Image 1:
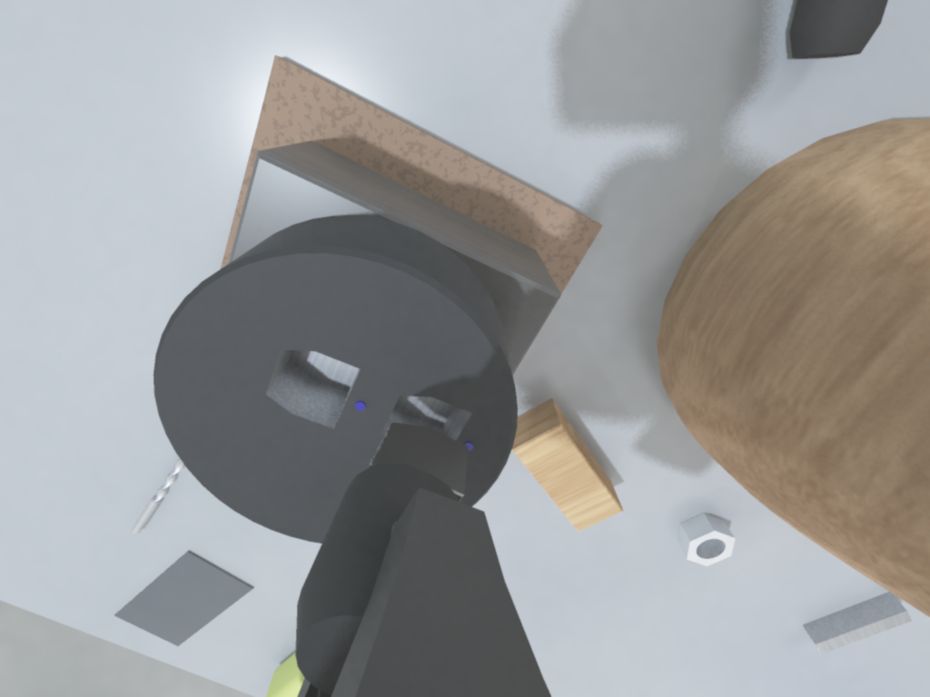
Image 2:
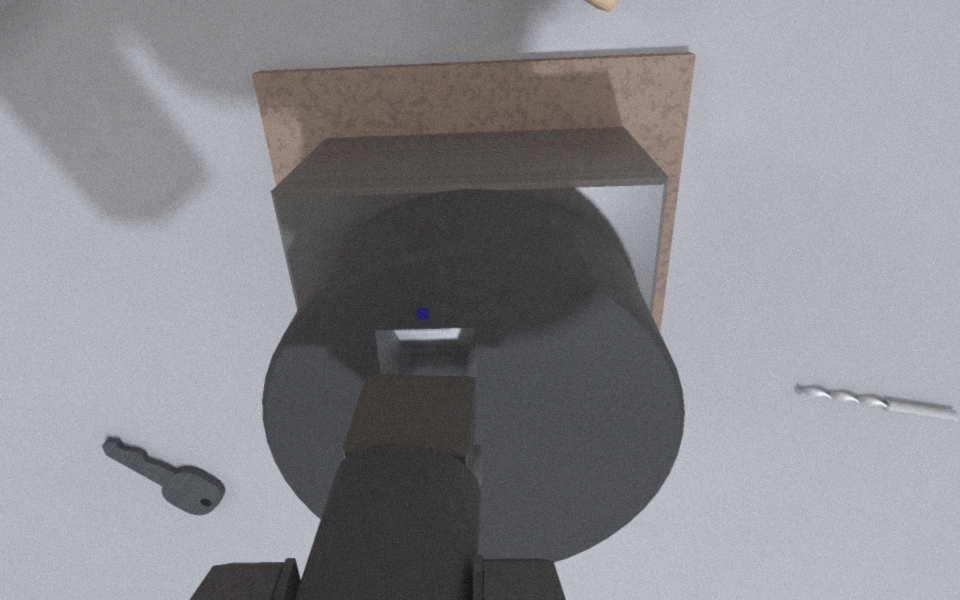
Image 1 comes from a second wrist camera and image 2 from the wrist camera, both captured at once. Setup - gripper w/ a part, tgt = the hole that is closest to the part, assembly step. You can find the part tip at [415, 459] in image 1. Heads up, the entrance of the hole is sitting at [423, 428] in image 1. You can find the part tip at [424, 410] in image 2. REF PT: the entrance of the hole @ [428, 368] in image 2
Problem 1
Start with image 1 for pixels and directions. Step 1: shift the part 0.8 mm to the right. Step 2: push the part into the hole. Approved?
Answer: No. Tilt the part's back end 5° to the right and 5° away from the viewer, pivoting on its tip. Then make that move, and slide it straight in.
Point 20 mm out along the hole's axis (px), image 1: [415, 503]
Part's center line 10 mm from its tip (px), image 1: [405, 495]
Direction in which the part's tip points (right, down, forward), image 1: [0.05, -0.37, 0.93]
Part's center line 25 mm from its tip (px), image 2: [392, 579]
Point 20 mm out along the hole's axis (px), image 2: [413, 460]
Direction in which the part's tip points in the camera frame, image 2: [0.07, -0.57, 0.82]
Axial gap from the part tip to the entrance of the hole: 9.4 mm
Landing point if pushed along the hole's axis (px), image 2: [430, 371]
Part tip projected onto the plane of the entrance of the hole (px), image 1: [419, 428]

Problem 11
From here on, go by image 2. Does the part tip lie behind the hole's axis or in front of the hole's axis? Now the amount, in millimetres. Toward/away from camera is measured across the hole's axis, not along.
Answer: Behind, 0.7 mm

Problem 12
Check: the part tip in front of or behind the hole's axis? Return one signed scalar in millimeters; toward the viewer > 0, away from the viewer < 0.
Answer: -0.7

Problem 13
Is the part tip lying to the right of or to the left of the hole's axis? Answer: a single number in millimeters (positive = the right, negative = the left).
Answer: 0.5
